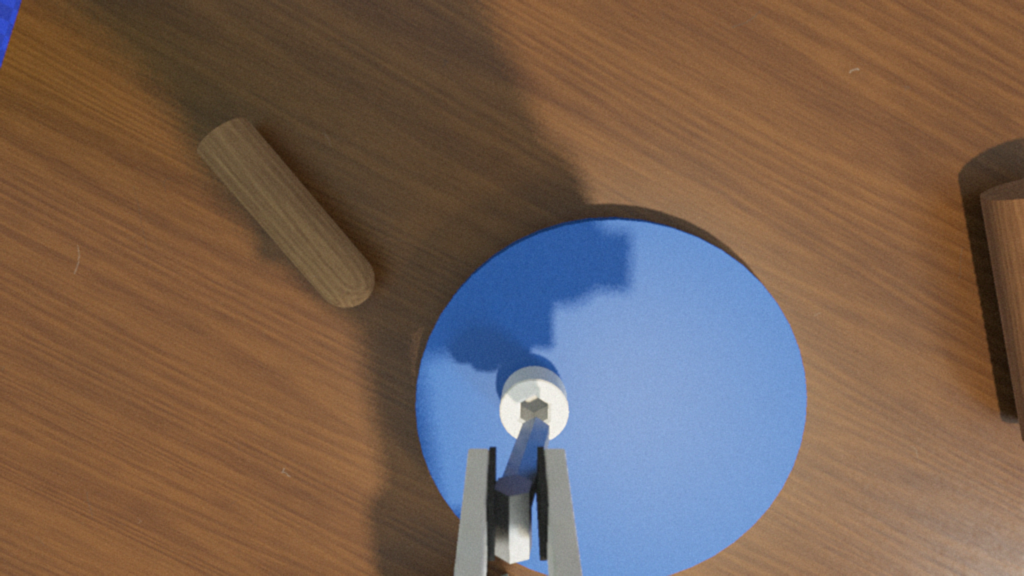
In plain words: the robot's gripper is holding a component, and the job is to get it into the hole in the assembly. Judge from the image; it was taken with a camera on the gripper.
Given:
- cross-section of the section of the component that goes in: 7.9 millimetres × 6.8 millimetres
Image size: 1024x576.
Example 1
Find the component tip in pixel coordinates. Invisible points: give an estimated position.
[536, 430]
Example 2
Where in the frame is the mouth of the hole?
[533, 411]
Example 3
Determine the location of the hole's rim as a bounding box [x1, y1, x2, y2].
[519, 397, 548, 426]
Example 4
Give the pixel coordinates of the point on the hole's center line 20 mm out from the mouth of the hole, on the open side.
[533, 447]
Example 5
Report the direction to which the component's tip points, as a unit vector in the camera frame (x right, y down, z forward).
[0.19, -0.23, 0.96]
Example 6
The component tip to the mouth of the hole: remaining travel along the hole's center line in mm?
11.3 mm
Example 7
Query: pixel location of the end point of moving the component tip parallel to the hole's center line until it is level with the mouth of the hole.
[536, 411]
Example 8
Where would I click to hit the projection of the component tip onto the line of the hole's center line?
[533, 430]
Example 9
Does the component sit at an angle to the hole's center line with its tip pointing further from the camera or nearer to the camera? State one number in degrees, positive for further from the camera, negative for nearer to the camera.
-2
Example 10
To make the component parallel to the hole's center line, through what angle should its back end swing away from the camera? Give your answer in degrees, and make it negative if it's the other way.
-2
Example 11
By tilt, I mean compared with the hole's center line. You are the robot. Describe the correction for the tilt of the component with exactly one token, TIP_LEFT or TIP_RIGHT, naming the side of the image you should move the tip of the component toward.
TIP_LEFT
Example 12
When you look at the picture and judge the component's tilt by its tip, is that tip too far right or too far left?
The tip is too far right.
